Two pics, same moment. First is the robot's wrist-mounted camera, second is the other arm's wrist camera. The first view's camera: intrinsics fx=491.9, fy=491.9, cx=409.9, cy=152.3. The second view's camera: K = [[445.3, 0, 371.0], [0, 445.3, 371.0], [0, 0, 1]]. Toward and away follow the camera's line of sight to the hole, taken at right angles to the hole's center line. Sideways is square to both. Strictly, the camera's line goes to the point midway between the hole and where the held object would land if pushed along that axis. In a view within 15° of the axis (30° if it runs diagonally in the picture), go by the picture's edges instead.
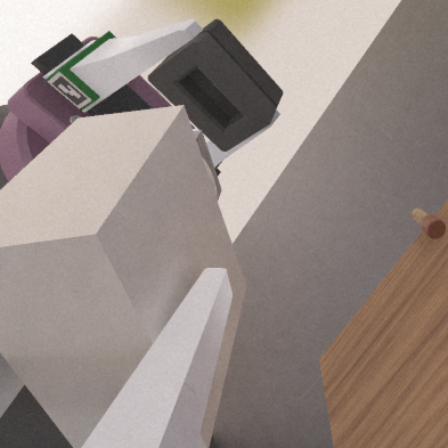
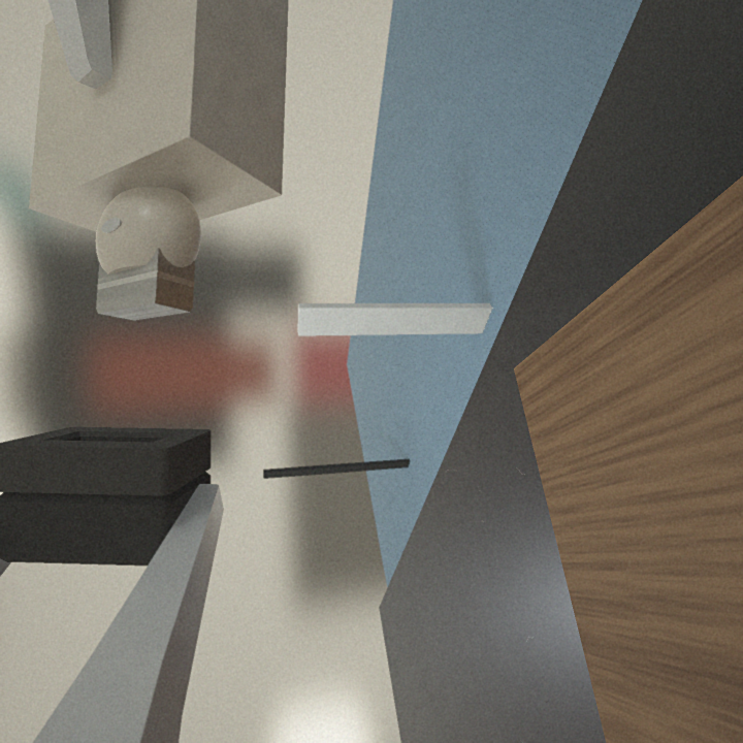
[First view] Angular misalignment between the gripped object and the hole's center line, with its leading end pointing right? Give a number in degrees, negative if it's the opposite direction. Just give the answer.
-2.1
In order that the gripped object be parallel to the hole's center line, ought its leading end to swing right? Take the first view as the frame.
yes
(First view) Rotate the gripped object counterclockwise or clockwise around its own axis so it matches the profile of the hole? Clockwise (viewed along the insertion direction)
counterclockwise
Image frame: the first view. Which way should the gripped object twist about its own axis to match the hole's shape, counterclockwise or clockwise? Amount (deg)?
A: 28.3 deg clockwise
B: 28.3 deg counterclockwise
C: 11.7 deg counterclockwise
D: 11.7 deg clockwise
B
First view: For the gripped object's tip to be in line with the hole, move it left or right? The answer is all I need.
left
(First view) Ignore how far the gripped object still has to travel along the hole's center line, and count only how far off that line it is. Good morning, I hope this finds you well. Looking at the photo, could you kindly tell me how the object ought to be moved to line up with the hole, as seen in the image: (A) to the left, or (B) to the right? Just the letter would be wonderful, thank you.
A
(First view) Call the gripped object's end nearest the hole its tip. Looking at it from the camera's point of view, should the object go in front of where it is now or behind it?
front
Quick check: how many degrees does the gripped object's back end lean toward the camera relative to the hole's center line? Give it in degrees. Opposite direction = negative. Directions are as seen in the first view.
6.7
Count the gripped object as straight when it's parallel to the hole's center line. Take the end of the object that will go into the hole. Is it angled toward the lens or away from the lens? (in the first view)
Away from the lens
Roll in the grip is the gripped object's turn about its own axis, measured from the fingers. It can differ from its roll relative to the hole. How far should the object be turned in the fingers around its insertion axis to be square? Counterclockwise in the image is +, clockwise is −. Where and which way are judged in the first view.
-4.4°
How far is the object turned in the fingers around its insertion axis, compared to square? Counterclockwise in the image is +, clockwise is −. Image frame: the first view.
4.4°
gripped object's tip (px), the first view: [197, 161]
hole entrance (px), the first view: [210, 100]
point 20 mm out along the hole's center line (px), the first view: [189, 132]
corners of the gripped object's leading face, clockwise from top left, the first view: [172, 133], [201, 130], [221, 187], [193, 191]
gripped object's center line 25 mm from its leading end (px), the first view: [172, 212]
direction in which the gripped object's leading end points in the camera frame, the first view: [-0.12, -0.49, 0.86]
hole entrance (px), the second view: [113, 436]
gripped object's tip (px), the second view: [143, 312]
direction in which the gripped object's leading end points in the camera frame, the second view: [-0.01, 1.00, -0.09]
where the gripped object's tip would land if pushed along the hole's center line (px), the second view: [143, 437]
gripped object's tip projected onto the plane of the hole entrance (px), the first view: [225, 116]
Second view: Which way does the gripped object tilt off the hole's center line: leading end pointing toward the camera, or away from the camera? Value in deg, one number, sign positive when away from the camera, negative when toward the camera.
-6.2
